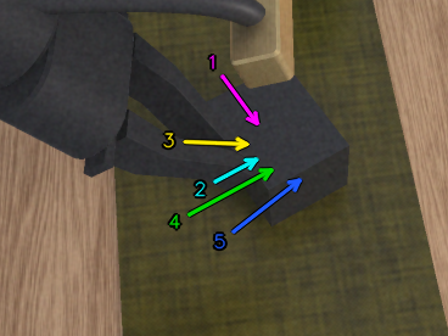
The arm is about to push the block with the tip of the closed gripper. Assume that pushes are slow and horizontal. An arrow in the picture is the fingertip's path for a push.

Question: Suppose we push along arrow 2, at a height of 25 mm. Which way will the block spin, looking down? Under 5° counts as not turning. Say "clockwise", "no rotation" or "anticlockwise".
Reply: no rotation
